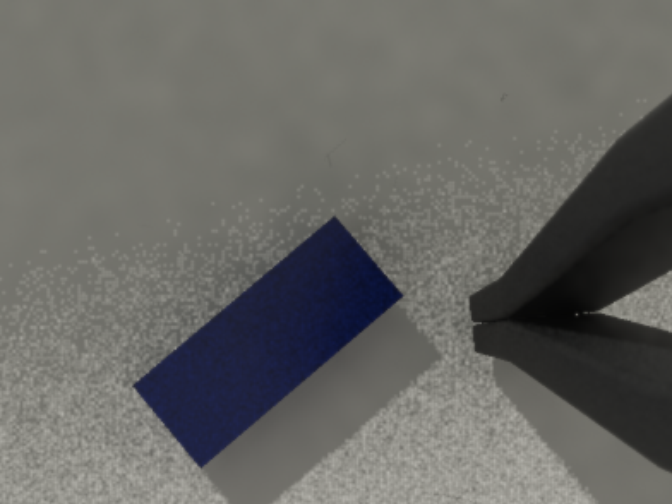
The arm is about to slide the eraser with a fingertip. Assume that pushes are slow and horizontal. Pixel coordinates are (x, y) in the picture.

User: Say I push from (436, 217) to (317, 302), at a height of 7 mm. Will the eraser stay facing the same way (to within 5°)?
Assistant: Yes
